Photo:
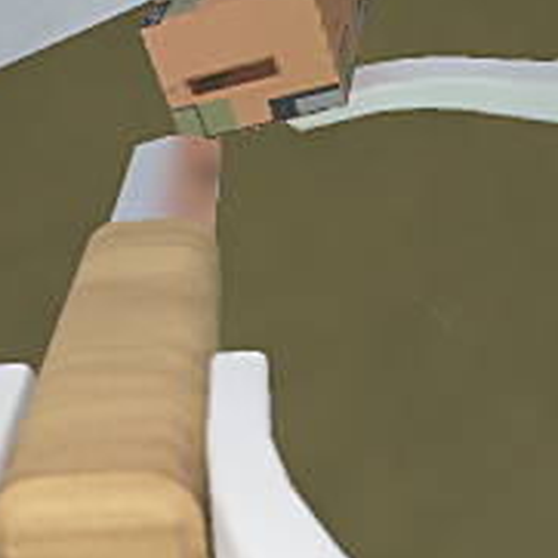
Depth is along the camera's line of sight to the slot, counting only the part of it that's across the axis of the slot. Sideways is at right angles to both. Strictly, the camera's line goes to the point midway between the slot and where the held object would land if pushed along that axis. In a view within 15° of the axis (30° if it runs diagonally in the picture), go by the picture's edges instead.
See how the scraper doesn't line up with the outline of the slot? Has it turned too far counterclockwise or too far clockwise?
clockwise
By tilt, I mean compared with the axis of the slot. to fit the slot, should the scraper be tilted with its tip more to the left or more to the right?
right
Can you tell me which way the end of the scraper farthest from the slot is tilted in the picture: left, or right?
Right
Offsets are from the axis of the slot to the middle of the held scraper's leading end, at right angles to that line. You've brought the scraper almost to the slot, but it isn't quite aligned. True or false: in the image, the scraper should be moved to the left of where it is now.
False
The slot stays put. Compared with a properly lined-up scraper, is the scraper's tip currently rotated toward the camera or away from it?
The tip is rotated 14° away from the camera.
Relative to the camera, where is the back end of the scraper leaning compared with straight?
Toward the camera
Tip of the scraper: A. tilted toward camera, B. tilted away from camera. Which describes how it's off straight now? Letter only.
B
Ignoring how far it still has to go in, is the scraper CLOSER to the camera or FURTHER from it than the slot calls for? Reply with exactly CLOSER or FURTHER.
FURTHER
